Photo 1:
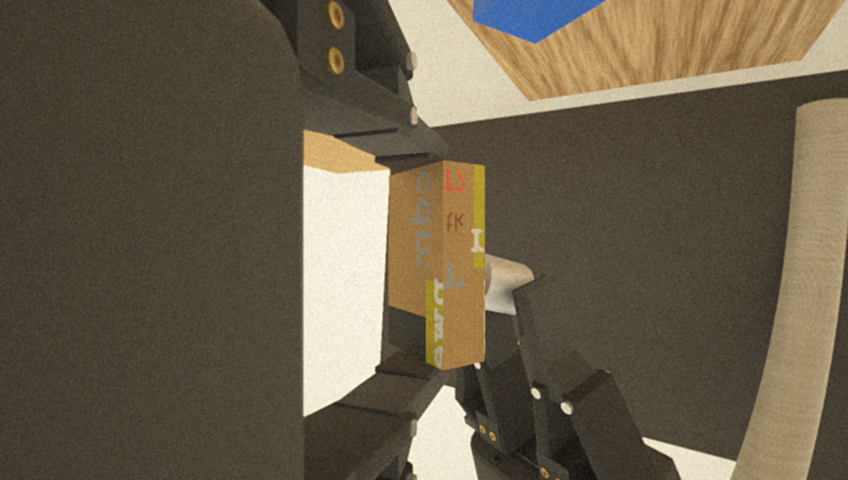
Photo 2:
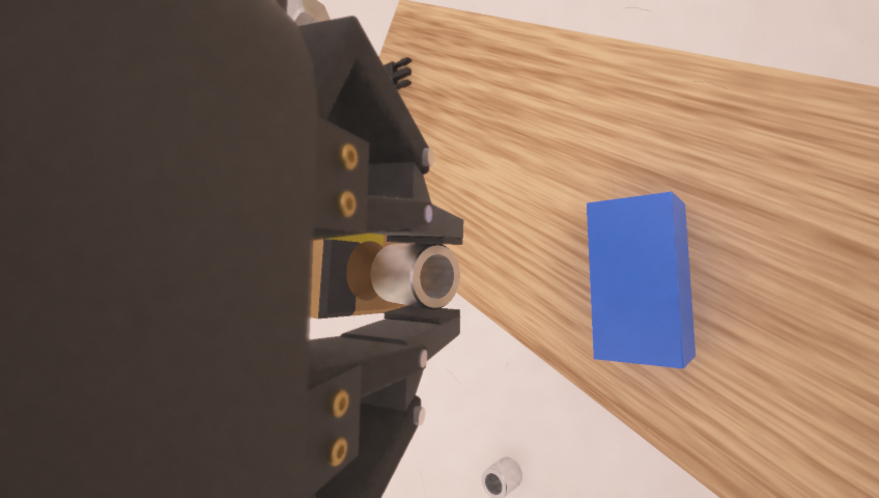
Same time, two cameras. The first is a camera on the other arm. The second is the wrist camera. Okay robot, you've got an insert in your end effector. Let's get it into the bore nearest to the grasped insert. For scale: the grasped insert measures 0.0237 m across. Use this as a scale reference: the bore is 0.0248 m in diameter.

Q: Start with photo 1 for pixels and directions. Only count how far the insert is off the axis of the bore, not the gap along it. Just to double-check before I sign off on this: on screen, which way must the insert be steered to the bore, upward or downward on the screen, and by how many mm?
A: Downward, 4.5 mm
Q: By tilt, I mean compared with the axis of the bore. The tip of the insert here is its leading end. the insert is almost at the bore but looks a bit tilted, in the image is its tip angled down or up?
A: its tip is angled up.
